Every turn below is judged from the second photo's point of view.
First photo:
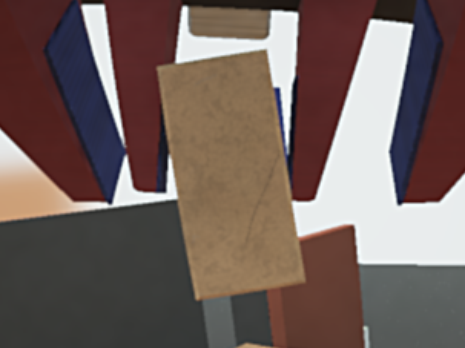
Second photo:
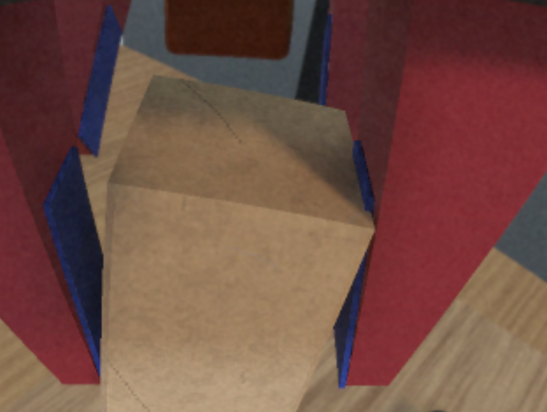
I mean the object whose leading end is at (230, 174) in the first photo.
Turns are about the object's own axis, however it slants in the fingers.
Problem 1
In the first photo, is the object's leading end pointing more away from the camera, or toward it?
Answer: Toward
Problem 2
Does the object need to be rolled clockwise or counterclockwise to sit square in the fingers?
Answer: Counterclockwise
